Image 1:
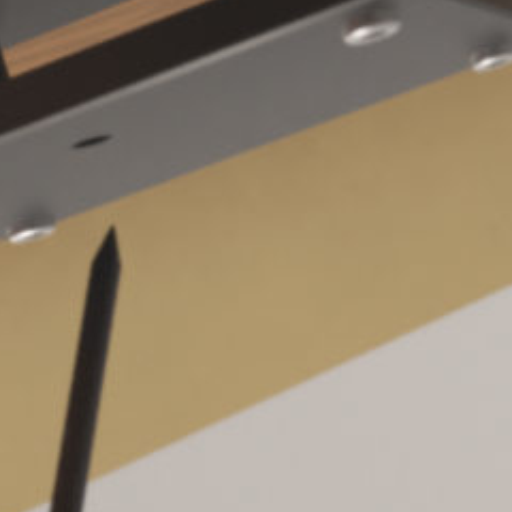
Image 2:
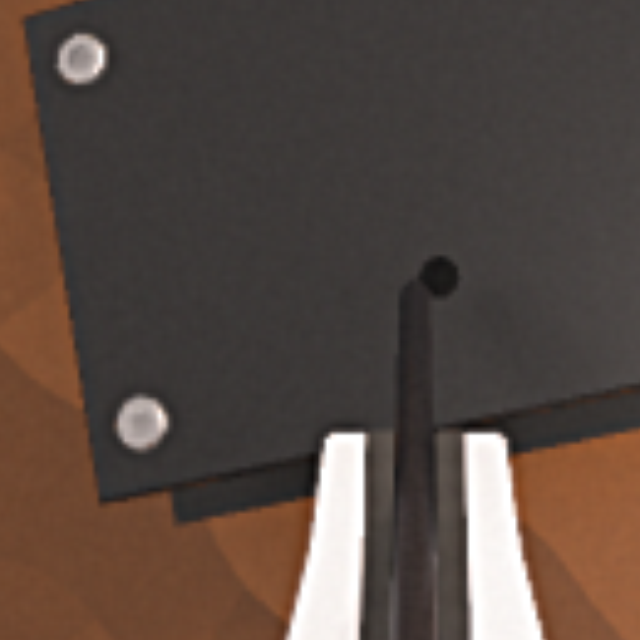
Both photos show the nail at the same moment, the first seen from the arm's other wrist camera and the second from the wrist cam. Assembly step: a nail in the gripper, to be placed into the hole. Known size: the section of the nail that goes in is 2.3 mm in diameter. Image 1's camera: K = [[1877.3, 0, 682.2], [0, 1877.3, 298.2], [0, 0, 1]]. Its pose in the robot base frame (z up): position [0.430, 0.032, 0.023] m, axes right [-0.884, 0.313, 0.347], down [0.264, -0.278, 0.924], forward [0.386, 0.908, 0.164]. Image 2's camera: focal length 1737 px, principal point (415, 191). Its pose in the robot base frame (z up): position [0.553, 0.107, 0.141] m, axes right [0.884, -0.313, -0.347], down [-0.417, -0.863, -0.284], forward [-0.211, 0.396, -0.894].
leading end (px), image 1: (112, 226)
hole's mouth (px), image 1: (91, 141)
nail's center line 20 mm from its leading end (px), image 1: (73, 465)
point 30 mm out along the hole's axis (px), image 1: (213, 508)
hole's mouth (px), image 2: (439, 277)
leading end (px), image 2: (415, 279)
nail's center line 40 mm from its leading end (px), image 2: (415, 588)
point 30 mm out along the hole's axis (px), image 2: (287, 242)
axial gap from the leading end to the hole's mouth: 7 mm
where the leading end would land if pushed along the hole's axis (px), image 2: (443, 285)
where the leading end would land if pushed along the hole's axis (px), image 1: (84, 142)

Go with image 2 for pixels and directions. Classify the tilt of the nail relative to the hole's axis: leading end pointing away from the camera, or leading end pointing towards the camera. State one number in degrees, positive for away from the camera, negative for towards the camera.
24

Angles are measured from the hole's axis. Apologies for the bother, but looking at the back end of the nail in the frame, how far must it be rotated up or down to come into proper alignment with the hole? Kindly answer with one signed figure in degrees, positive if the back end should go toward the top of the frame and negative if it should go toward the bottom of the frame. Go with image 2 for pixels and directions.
+22°

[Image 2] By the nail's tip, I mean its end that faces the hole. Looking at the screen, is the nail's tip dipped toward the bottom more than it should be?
No

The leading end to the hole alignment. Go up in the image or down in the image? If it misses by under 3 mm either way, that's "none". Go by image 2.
none

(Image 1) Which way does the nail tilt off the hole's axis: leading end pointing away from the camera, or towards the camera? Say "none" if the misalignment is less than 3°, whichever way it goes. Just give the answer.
away
